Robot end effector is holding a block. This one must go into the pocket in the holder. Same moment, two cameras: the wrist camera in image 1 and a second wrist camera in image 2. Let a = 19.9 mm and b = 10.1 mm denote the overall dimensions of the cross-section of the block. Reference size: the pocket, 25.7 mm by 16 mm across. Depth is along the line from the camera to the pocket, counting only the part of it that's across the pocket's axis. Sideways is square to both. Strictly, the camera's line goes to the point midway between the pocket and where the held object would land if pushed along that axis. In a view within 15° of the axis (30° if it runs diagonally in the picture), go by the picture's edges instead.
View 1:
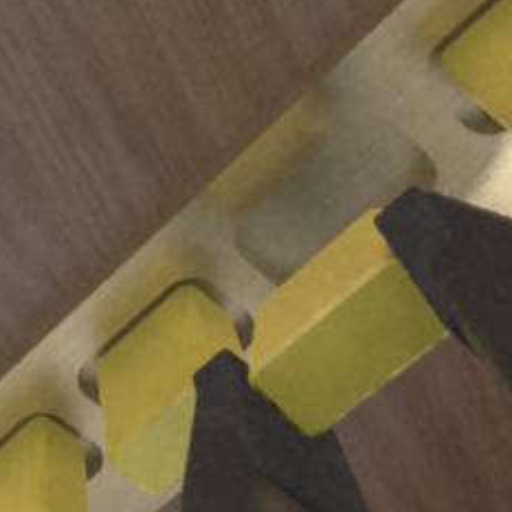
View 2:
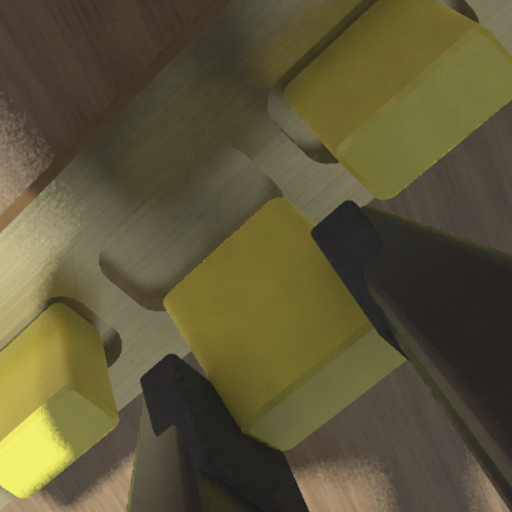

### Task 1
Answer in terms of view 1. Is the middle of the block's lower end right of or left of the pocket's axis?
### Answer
Left

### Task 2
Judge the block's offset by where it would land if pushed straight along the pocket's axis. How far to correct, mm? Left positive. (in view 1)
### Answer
-4.0 mm

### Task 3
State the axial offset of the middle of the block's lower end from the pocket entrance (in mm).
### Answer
14.8

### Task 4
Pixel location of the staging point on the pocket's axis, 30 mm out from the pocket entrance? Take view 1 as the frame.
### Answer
(410, 330)

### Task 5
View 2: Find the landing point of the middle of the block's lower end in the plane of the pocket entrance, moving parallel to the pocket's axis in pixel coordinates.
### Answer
(211, 212)

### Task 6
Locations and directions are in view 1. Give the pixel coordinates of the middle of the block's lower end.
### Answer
(341, 286)

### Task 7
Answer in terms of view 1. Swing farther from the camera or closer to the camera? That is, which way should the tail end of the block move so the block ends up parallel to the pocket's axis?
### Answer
Farther

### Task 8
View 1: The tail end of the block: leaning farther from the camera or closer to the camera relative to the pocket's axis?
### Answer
Closer

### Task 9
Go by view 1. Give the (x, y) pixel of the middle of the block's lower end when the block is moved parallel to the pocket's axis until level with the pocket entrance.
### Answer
(310, 231)

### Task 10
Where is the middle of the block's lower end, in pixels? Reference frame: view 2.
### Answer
(236, 262)

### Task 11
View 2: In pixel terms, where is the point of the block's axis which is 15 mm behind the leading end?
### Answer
(296, 343)

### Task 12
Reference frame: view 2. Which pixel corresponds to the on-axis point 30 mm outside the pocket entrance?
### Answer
(241, 348)

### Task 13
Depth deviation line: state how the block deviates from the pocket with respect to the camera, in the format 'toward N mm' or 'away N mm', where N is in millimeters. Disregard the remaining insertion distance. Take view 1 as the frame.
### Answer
away 1.2 mm

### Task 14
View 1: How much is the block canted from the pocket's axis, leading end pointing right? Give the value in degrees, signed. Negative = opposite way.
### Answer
6

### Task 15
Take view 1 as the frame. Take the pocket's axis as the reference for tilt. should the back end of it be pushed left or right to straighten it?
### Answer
right

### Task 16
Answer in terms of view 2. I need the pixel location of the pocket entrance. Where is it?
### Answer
(189, 233)

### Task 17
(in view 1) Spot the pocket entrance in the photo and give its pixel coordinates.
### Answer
(334, 209)

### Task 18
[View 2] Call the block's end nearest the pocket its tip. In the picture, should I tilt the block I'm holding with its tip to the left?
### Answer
No

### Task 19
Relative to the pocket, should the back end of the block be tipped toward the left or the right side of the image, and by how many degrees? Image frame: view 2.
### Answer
Toward the left side, 7 degrees
